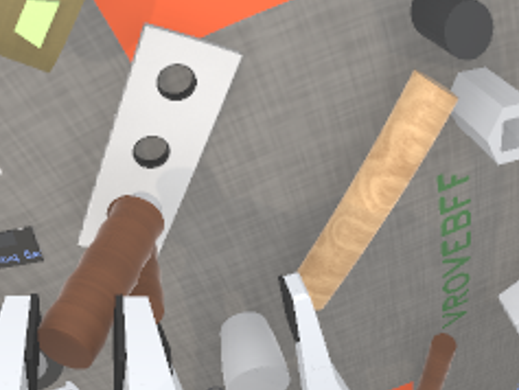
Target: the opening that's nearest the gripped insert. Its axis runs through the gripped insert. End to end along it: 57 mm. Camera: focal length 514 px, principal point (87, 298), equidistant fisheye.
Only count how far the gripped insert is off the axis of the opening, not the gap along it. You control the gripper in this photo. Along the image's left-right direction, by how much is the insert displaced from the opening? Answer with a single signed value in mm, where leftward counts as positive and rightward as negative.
+4.8 mm
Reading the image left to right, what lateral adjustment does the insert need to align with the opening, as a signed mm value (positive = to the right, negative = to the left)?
+4.8 mm
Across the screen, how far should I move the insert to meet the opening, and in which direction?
4.8 mm to the right
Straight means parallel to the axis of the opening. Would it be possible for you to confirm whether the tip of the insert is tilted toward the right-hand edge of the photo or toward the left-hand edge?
It is tilted toward the right-hand edge.
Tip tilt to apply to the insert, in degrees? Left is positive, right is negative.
+25°
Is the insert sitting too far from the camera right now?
Yes
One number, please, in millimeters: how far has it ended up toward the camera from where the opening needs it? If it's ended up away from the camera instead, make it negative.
-4.0 mm
